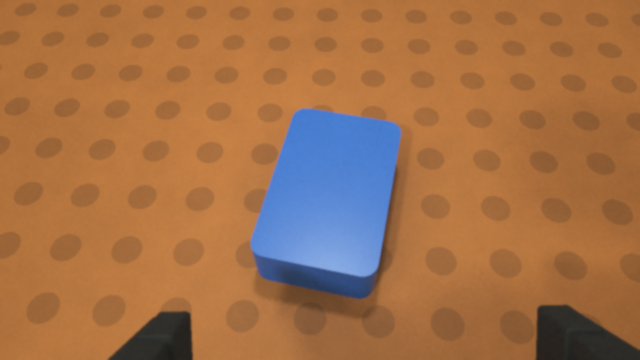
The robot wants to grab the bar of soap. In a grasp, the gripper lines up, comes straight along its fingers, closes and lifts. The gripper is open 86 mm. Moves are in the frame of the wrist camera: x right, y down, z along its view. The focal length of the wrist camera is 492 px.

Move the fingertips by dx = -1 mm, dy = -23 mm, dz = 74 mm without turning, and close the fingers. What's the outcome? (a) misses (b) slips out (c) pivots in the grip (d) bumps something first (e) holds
e

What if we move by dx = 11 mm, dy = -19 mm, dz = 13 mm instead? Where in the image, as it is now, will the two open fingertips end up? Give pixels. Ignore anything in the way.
(243, 262) and (553, 257)
